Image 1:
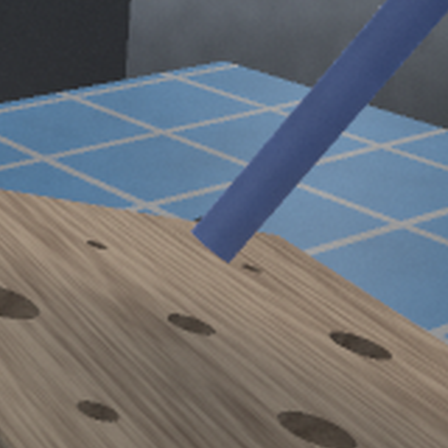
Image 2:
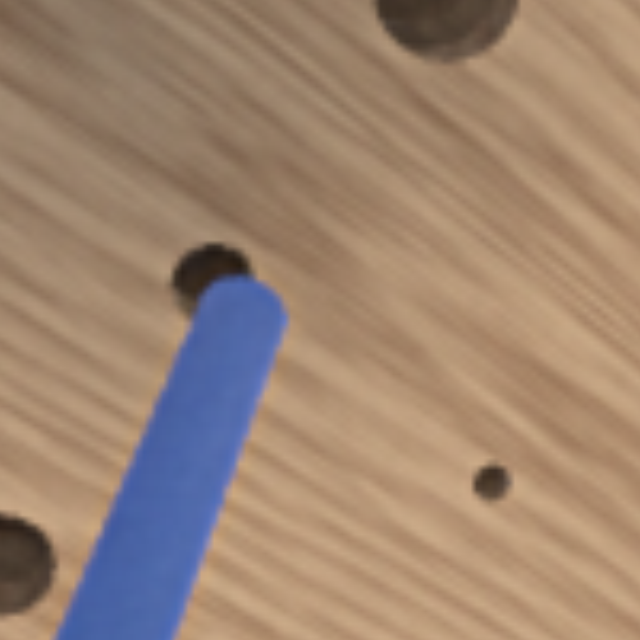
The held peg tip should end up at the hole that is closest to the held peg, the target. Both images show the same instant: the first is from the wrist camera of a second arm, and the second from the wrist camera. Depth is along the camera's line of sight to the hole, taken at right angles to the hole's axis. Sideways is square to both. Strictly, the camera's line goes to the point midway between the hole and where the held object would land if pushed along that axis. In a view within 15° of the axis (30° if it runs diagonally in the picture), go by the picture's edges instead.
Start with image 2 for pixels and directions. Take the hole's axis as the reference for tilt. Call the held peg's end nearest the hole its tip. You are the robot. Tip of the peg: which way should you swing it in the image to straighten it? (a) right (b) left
b
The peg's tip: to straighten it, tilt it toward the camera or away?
Away, by 6°.
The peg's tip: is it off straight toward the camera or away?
Toward, by 6°.
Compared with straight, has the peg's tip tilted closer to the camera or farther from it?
Closer to the camera.
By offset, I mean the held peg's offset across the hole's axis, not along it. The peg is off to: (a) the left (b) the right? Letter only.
b
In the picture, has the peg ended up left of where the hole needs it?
No
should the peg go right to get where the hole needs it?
no
